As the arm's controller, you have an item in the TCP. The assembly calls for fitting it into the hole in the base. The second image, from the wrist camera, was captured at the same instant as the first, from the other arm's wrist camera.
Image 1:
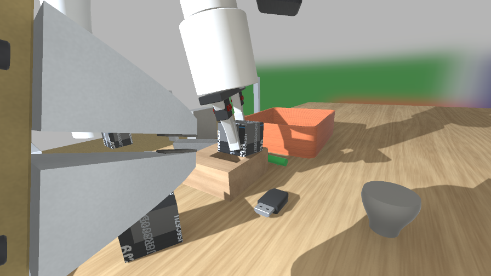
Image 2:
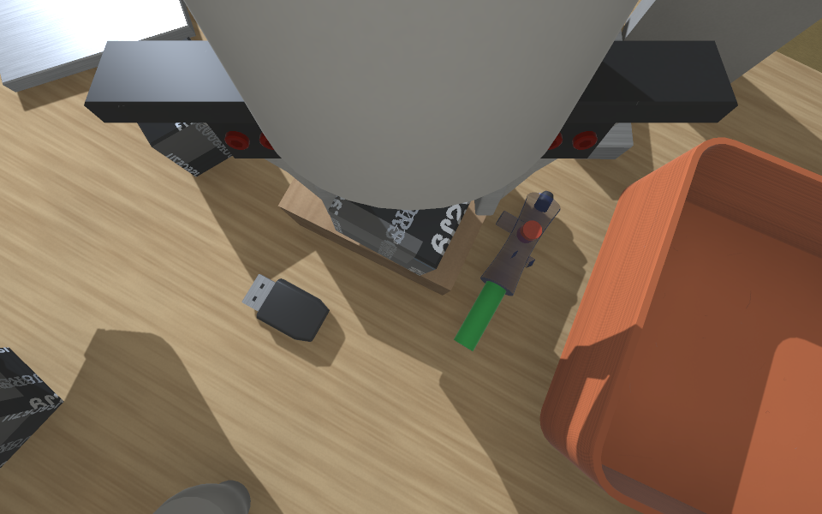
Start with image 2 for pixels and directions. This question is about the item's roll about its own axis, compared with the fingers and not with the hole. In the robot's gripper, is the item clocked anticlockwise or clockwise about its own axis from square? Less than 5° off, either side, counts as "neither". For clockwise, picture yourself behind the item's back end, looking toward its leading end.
Clockwise
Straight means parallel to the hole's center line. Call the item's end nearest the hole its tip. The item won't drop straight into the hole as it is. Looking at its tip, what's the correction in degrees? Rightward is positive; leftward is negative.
+6°
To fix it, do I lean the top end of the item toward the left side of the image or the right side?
Left side
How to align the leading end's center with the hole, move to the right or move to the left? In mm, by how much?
Left, 1 mm
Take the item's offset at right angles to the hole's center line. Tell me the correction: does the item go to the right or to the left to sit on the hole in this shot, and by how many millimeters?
To the left, 1 millimeter
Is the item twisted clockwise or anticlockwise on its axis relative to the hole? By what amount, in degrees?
Clockwise, 1°
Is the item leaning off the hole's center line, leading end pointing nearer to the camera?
No
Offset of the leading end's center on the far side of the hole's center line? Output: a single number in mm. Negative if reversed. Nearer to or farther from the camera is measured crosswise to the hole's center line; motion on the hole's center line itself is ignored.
-8
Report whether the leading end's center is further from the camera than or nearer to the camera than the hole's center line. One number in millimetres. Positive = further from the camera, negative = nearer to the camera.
-8
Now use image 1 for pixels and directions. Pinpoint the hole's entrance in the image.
[233, 153]
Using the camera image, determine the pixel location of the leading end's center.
[240, 151]
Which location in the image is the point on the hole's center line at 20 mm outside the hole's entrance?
[232, 136]
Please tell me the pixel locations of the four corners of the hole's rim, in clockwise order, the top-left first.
[208, 156], [230, 146], [256, 151], [236, 162]
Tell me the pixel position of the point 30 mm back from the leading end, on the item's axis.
[241, 123]
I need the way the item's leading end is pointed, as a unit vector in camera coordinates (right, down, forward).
[-0.03, 0.98, 0.18]
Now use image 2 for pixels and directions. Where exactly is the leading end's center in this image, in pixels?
[400, 213]
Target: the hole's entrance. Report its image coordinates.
[397, 194]
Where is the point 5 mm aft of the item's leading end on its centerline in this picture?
[401, 210]
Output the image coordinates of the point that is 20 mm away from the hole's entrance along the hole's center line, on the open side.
[396, 174]
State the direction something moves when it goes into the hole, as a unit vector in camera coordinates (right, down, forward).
[-0.02, 0.17, 0.99]
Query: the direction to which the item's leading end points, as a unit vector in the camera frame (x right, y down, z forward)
[-0.13, 0.11, 0.98]
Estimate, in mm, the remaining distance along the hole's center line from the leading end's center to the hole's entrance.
2 mm
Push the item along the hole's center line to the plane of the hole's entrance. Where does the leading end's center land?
[400, 215]
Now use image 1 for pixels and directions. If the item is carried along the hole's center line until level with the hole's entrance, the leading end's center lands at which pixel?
[240, 153]
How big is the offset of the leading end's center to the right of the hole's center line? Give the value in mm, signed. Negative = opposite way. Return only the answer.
8
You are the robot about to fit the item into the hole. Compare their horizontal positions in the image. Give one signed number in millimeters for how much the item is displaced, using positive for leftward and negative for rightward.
-8 mm
